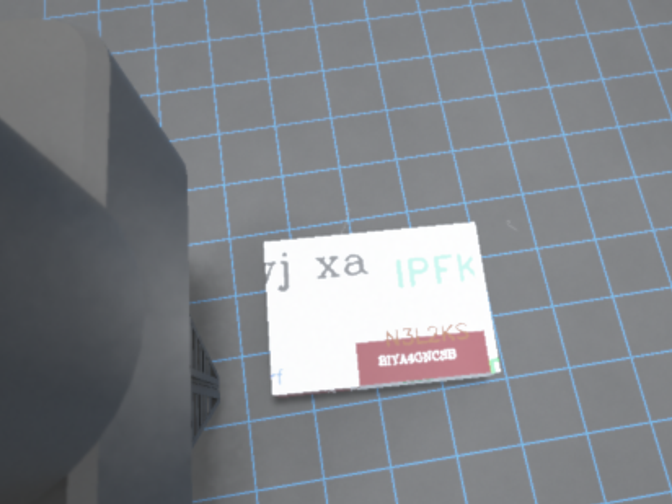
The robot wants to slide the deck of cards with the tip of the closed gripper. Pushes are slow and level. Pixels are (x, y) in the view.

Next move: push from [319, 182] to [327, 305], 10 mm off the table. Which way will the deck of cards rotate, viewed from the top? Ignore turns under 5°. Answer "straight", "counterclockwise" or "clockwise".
counterclockwise
